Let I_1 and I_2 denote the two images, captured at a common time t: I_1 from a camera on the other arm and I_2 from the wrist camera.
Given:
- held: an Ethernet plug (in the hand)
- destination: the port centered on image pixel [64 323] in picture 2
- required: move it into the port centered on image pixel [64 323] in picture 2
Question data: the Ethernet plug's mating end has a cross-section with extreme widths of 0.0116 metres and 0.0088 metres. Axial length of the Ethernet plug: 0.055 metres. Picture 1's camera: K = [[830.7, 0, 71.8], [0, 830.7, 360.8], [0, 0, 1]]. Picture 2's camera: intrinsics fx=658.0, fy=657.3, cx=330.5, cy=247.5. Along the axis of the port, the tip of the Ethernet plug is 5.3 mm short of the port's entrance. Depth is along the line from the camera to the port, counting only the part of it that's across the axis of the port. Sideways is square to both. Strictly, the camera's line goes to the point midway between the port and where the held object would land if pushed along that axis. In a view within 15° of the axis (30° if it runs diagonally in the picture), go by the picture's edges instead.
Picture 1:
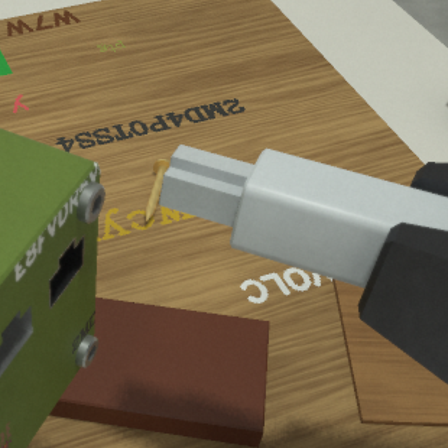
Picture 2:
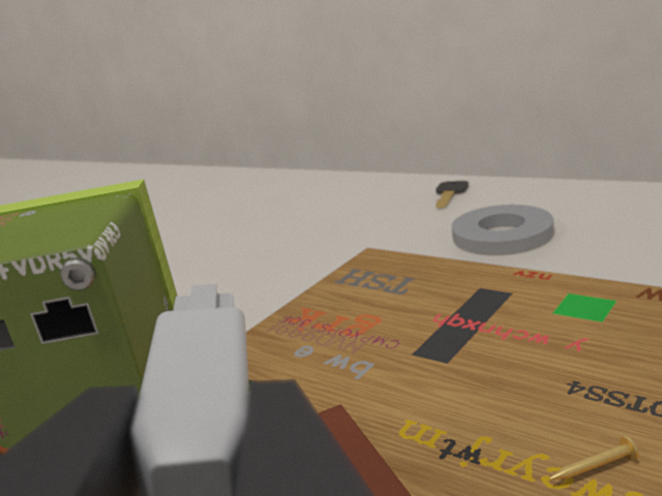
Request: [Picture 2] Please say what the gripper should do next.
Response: Swing the Ethernet plug's rear end 3.5° left and 2.8° away from the camera, pivoting on its leading end. Twist it 9.5° counterclockwise, as seen from its rear end. Move the Ethernet plug 25.3 mm left and 19.0 mm away from the camera. Then push it straight in.

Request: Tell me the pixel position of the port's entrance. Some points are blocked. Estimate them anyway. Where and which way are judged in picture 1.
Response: (67,272)

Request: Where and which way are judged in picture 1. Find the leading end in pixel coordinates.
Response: (170,175)

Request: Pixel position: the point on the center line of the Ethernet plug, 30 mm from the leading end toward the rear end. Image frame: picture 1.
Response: (325,220)

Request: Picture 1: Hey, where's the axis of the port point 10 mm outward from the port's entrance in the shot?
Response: (118,292)

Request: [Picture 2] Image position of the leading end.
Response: (206,308)

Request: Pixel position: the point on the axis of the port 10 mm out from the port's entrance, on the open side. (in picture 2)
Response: (49,347)

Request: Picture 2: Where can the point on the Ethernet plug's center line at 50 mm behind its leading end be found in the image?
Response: (194,465)

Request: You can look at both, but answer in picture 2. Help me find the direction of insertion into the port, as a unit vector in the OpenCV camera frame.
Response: [-0.07, -0.37, 0.93]

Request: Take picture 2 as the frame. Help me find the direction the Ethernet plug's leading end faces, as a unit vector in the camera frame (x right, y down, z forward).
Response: [-0.14, -0.35, 0.93]

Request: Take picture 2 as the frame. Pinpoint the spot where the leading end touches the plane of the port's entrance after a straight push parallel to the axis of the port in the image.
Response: (208,297)

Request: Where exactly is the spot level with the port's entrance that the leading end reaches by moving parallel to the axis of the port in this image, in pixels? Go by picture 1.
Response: (145,166)
